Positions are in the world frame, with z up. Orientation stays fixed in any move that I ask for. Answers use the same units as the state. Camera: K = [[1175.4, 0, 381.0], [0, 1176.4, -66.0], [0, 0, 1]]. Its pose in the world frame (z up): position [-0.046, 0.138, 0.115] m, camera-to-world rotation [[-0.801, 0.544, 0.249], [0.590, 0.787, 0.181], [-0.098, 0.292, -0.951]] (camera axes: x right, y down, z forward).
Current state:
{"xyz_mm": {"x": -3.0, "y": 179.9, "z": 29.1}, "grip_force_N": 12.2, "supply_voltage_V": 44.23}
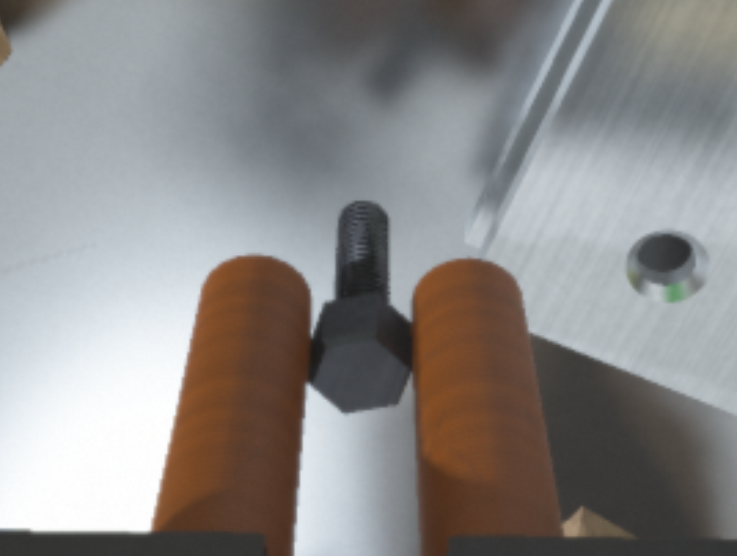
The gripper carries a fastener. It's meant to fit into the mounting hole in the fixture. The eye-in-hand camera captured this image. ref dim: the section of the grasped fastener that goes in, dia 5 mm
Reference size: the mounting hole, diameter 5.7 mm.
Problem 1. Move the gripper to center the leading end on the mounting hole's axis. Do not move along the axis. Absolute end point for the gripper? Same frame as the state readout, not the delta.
{"x": -24.4, "y": 200.0, "z": 29.1}
